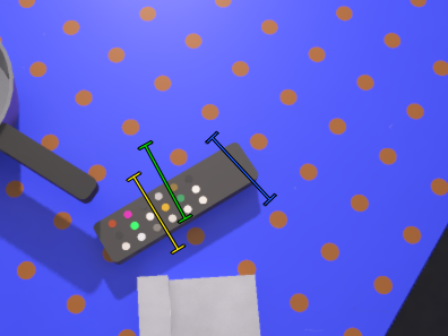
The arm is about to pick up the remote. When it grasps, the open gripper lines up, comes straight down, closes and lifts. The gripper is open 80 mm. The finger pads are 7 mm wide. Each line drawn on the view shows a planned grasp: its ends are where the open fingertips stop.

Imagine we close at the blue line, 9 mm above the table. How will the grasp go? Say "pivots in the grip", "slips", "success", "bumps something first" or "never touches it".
success
